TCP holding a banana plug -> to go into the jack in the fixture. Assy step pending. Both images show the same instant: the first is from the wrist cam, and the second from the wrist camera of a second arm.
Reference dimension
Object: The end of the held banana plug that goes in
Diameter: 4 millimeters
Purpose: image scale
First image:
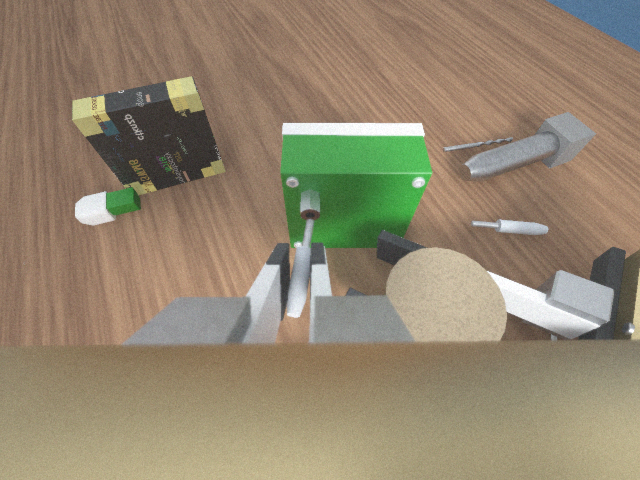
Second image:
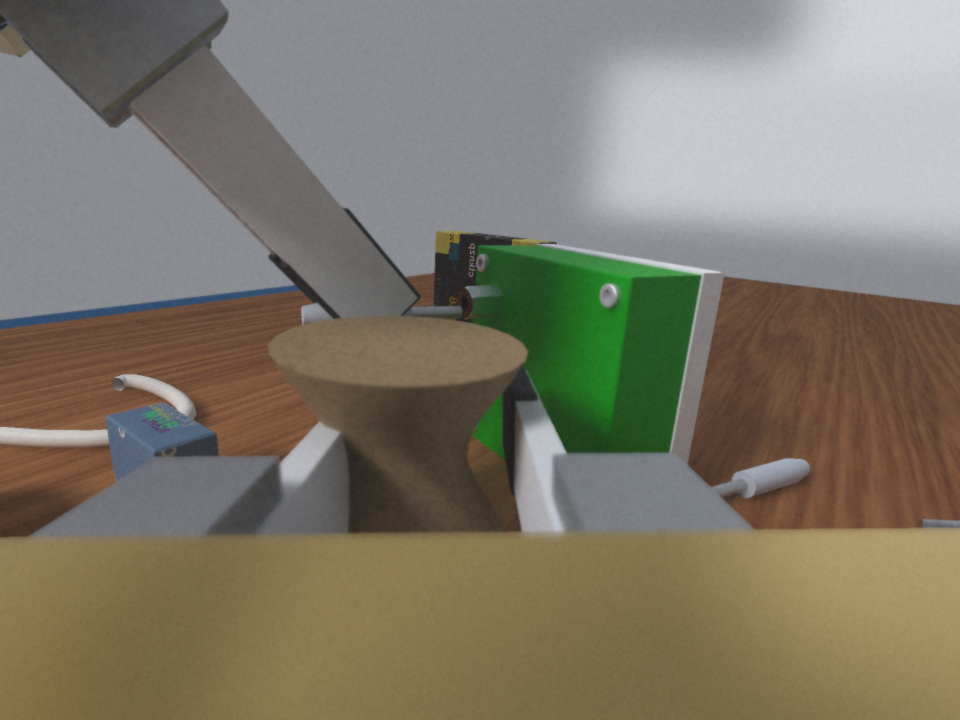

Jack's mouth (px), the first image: (310, 215)
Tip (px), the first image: (310, 220)
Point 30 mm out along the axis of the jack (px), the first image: (309, 268)
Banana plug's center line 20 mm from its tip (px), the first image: (304, 254)
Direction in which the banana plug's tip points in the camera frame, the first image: [0.13, -0.84, 0.52]
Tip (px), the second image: (461, 312)
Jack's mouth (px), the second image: (464, 303)
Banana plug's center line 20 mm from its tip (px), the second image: (402, 313)
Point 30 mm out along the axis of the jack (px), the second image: (378, 307)
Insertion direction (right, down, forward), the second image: [0.85, -0.10, 0.51]
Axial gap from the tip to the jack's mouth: 1.2 mm
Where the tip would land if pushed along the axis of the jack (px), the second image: (464, 312)
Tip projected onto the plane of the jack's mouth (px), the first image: (310, 218)
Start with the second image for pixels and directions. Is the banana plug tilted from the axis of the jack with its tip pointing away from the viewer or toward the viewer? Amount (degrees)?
8 deg toward
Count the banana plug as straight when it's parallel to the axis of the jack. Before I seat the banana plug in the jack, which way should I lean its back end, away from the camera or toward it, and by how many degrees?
Toward the camera, by 8 degrees.
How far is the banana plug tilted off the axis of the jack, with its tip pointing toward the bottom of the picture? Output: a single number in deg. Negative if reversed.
2
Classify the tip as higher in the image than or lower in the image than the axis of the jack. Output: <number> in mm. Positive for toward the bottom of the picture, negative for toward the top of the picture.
2.9
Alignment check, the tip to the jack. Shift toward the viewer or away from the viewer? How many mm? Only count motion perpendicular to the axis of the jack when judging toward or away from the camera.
0.5 mm toward
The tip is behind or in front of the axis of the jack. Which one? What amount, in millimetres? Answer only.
0.5 mm behind
